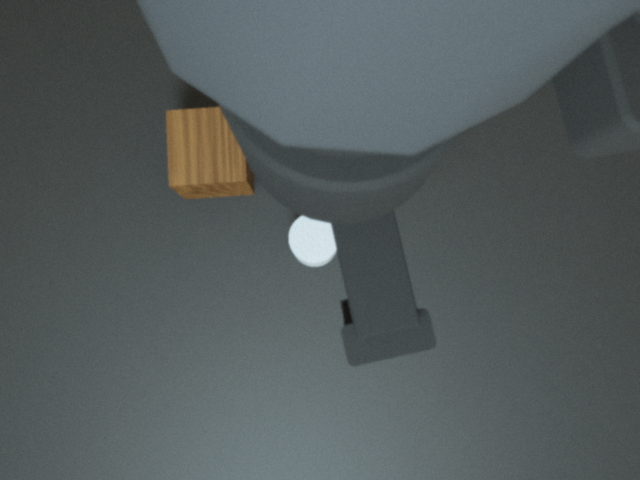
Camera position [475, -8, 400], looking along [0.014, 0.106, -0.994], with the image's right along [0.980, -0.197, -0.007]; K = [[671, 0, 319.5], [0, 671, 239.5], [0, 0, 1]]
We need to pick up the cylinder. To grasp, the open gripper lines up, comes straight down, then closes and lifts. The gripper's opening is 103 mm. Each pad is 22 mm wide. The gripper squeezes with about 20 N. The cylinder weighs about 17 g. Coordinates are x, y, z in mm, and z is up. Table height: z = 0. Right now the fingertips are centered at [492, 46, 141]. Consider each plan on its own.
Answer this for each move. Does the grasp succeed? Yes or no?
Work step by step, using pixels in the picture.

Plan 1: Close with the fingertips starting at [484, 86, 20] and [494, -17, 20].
Open fingertips: [308, 149] and [360, 320]
Their height above the table: 20 mm
Way in: clear.
The fingers overlap it by 11 mm from their tips.
Width at the pads: 27 mm
Once gripped, the pads press on it about 5° from head-on.
Weight: about 17 g
Center of mass: [314, 240], 8 mm horizontally from the middle of where it's gripped
The pads can hold that.
Answer: Yes

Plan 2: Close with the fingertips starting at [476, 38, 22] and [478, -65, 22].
Open fingertips: [310, 232] and [350, 413]
Their height above the table: 22 mm
Way in: a finger hits the cylinder at [291, 233].
Answer: No

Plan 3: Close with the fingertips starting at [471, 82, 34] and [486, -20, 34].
Open fingertips: [285, 154] and [348, 330]
Their height above the table: 34 mm
Way in: clear.
Between the pads: nothing. They close 2 mm short of it.
Answer: No

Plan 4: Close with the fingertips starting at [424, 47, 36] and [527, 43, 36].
Open fingertips: [212, 230] and [398, 201]
Their height above the table: 36 mm
Way in: clear.
Between the pads: nothing. They close 5 mm short of it.
Answer: No

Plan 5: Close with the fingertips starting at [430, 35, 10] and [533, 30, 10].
Open fingertips: [234, 255] and [408, 227]
Their height above the table: 10 mm
Way in: clear.
The fingers overlap it by 21 mm from their tips.
Width at the pads: 27 mm
Once gripped, the pads press on it head-on.
Weight: about 17 g
Center of mass: [314, 240], 1 mm horizontally from the middle of where it's gripped
The pads can hold that.
Answer: Yes

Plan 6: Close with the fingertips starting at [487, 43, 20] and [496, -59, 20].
Open fingertips: [327, 219] and [380, 395]
Their height above the table: 20 mm
Way in: a finger hits the cylinder at [308, 221].
Answer: No
